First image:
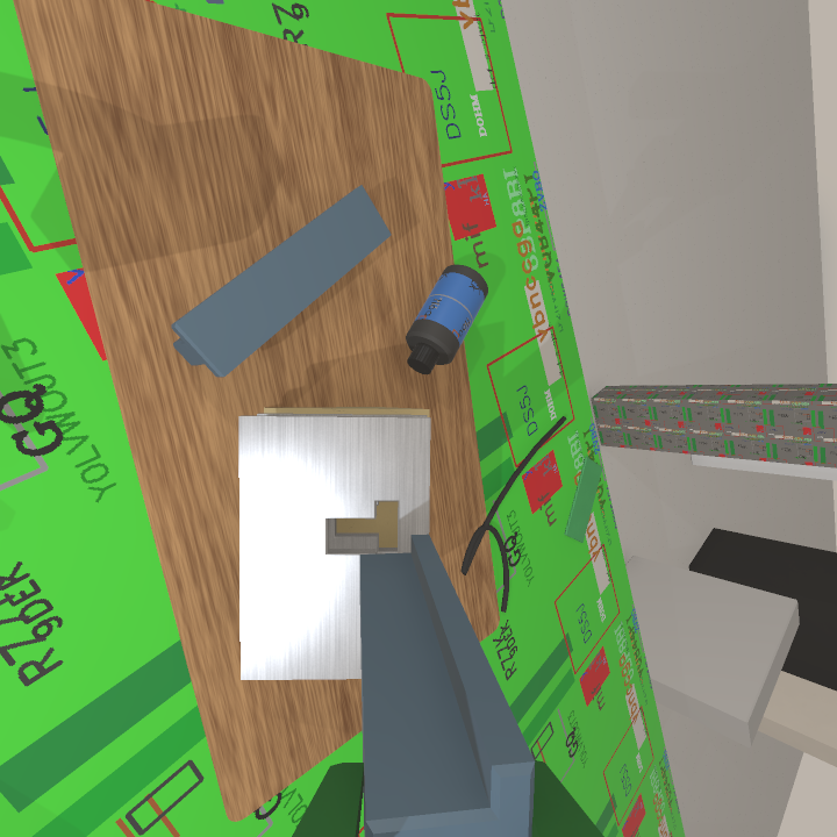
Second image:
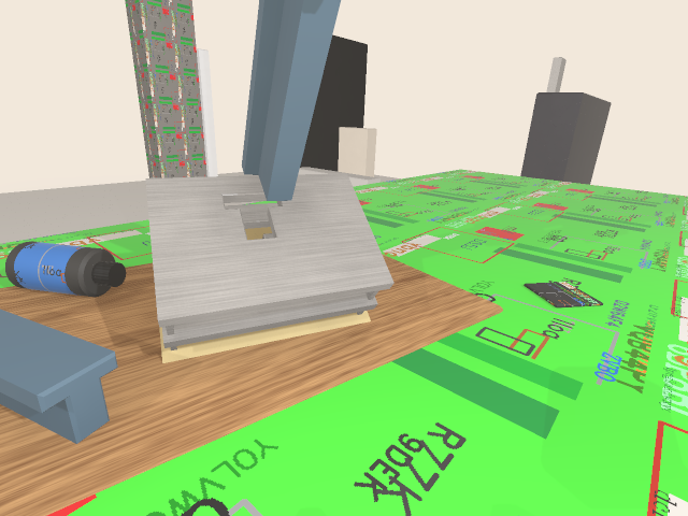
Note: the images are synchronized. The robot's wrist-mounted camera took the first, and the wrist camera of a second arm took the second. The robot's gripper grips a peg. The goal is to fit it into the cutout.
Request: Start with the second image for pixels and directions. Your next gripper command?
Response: Tilt the peg's tail end 6° nearer to the camera, pivoting on its leading end. Shift the peg 5.5 mm to the left and 16.6 mm nearer to the camera. Then push it straight in.
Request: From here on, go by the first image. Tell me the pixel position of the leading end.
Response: x=394, y=567
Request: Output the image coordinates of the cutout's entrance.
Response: x=362, y=536
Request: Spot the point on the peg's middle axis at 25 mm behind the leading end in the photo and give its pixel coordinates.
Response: x=399, y=595
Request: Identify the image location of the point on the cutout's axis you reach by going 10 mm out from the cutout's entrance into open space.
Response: x=360, y=543
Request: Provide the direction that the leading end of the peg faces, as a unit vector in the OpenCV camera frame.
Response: [-0.13, -0.08, 0.99]
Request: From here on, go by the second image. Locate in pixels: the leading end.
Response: x=272, y=184
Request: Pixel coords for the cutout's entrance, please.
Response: x=256, y=215
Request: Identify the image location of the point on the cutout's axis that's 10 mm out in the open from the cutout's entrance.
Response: x=258, y=202
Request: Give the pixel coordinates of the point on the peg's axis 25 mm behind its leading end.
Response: x=280, y=145
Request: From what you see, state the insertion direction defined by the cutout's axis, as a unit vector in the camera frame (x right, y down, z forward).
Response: [-0.28, 0.55, 0.79]
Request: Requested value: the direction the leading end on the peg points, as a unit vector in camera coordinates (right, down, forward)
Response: [-0.28, 0.63, 0.73]
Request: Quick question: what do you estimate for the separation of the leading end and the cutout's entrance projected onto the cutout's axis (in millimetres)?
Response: 8.1
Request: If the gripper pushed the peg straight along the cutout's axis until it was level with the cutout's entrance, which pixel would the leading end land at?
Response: x=270, y=194
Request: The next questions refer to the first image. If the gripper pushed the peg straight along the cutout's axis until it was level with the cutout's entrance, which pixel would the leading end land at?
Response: x=394, y=561
